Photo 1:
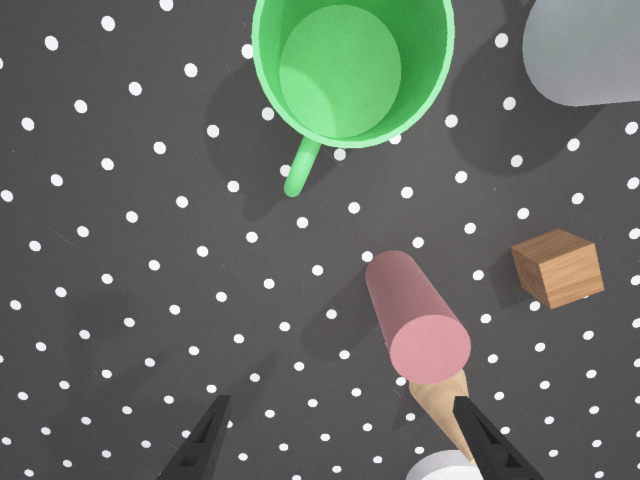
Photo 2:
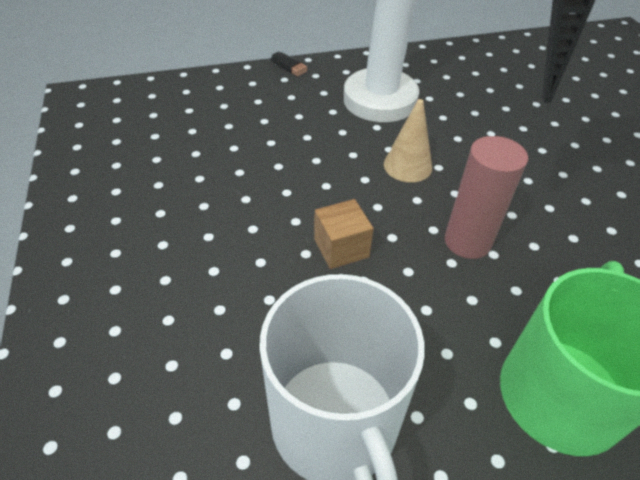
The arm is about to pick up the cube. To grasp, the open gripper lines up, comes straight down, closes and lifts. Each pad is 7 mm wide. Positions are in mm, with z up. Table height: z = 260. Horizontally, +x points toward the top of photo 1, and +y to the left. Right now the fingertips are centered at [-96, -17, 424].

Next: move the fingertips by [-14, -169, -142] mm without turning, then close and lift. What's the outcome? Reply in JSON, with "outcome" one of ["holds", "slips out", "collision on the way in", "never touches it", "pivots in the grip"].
{"outcome": "holds"}
